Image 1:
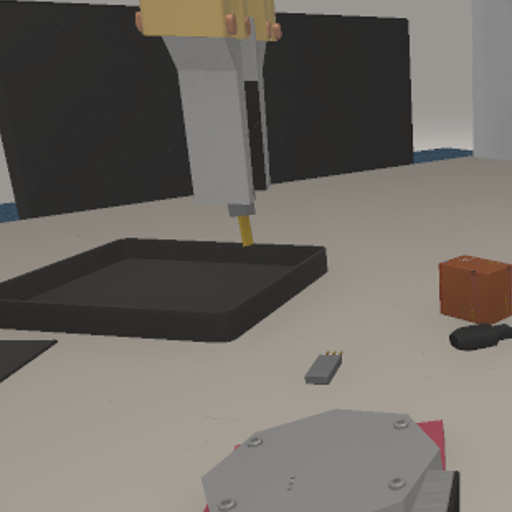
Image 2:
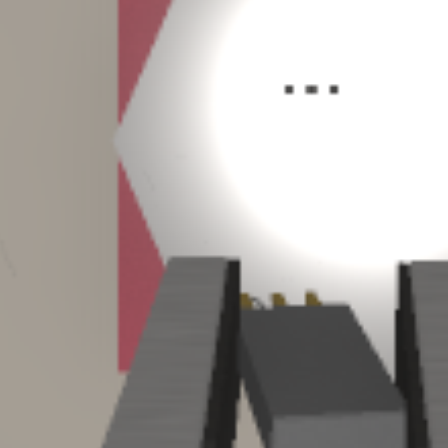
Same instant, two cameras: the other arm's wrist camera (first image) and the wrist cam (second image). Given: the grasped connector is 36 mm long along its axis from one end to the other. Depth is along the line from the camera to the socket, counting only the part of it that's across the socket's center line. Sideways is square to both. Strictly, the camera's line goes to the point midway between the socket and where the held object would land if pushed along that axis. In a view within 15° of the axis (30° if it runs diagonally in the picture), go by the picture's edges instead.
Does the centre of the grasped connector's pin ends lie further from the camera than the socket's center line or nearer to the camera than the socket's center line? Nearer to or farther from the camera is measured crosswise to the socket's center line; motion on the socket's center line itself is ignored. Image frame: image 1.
nearer
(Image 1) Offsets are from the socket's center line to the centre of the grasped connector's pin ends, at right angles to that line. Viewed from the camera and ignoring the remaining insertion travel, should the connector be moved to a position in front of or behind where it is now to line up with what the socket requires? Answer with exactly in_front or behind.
behind
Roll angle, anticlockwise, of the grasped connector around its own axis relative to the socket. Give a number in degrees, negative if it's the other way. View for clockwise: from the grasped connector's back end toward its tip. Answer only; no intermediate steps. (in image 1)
0
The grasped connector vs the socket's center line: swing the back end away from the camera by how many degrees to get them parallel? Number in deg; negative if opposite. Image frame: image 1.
-10
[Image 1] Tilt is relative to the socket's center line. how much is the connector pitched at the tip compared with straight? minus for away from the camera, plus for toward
+10°
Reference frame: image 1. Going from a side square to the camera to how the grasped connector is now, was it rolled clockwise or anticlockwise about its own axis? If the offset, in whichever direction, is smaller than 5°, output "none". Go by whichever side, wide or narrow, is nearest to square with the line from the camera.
clockwise
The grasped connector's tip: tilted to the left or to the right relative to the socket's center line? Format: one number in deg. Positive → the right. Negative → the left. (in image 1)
-2
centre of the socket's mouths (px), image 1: [290, 483]
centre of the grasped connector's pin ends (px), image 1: [248, 245]
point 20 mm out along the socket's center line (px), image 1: [279, 431]
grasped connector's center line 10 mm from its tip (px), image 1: [242, 211]
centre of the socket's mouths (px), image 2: [311, 89]
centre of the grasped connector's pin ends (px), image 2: [276, 297]
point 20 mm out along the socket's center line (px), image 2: [309, 120]
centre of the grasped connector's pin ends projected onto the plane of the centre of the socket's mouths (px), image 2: [293, 110]
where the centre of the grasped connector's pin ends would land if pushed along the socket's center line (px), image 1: [299, 486]
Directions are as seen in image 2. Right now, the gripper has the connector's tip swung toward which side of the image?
Left
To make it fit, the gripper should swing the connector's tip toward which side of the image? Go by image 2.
Right
